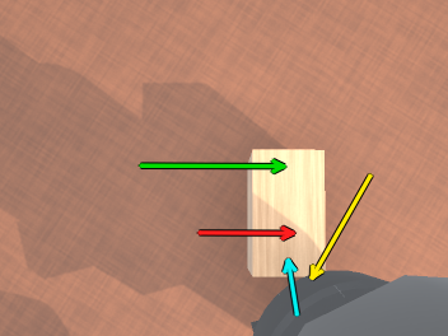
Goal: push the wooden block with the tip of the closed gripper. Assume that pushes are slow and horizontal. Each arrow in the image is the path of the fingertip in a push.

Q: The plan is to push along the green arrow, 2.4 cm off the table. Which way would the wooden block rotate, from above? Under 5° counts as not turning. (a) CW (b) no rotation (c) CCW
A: a
